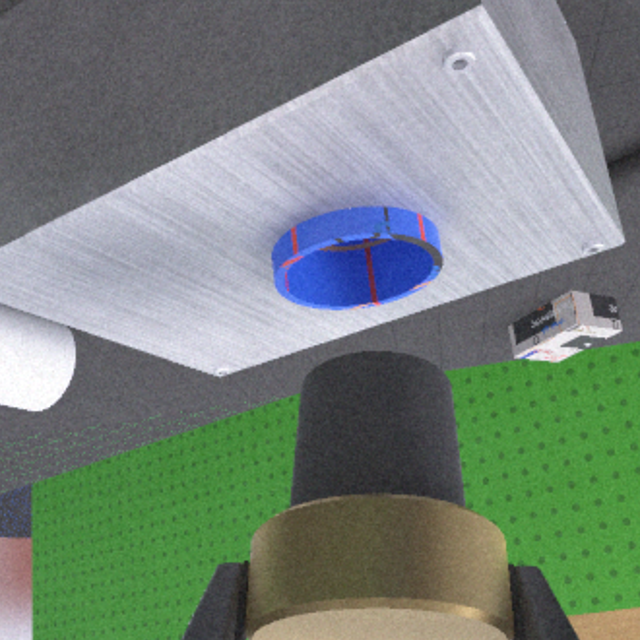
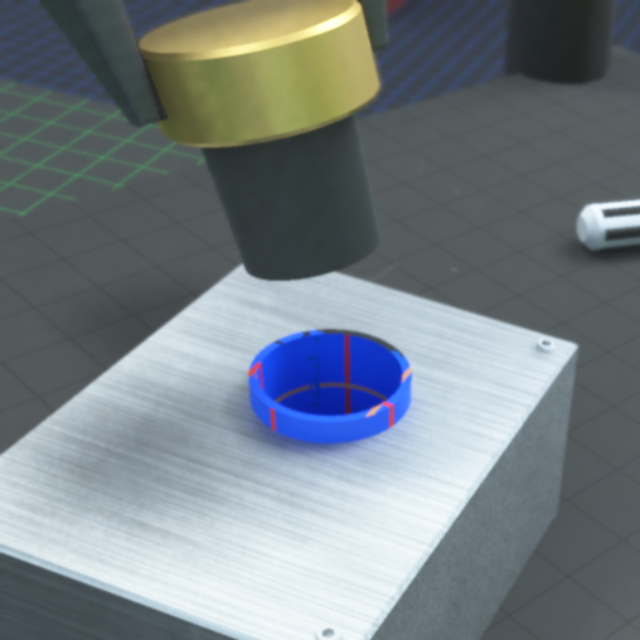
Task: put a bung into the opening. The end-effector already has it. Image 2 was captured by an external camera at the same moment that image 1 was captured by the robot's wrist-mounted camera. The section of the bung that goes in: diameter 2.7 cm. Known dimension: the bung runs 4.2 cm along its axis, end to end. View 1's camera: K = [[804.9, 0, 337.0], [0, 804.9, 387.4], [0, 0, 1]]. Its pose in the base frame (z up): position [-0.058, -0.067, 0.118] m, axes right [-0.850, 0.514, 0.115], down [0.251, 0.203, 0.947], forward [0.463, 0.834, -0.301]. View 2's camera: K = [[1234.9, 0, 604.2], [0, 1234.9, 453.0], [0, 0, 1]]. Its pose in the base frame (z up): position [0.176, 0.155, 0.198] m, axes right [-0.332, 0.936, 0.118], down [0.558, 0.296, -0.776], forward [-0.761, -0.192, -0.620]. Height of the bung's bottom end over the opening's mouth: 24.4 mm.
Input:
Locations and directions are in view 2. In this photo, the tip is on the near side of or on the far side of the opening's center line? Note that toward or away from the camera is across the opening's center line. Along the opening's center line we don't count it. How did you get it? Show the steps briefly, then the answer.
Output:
View 2: tip at x=312, y=251, opening at x=331, y=373
View 1: tip at x=375, y=393, opening at x=358, y=275
Let g be the gap along the axis, d the offset away from view 2's camera, and s the offset to the right in view 2
s ≈ -2.7 mm
In view 2 it looks 22.5 mm out along the axis: 0.81 g + 0.58 d = 22.5
In view 1 it looks 19.8 mm out along the axis: 0.9 g - 0.36 d + 0.23 s = 19.8
Solving: g = 24.5 mm, d = 4.6 mm
Answer: far side

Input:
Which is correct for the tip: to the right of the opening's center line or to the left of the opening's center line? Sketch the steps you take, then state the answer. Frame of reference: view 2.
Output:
Tip at x=312, y=251, opening at x=331, y=373
Gap along the axis ≈ 24.4 mm
Pushed straight in, it lands at x=316, y=360
Its miss has a component of 14.4 px left
Scale that way ≈ 5.23 px/mm
Offset = 14.4 / 5.23 = 2.8 mm
Answer: left

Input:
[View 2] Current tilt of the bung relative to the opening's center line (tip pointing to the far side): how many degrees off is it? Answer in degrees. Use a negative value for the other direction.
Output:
-9

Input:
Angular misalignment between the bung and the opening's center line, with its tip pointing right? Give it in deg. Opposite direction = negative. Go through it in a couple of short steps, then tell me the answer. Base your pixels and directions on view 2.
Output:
Tip at x=312, y=251
30 mm back along its center line: x=267, y=90
If it were straight, that would be at x=307, y=96
The difference has a component of 41.1 px left
At about 6.05 px/mm, that's 41.1 / 6.05 = 6.8 mm
Its tail end leans asin(6.8 / 30) = 13° that way, so its tip points right
Answer: 13

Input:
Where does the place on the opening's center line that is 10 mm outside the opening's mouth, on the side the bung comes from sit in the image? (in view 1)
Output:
x=365, y=325

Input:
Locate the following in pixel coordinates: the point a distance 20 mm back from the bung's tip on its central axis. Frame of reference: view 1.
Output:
x=377, y=503

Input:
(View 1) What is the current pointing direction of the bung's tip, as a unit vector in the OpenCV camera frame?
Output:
[0.02, -0.85, 0.52]

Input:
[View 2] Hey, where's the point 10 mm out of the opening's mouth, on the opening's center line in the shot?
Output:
x=330, y=330

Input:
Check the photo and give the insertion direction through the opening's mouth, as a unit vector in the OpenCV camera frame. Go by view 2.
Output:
[-0.12, 0.78, 0.62]

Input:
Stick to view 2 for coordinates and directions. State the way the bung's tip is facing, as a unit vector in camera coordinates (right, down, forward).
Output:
[0.14, 0.84, 0.53]

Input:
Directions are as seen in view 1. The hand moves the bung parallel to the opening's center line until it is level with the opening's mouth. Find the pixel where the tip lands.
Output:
x=358, y=262
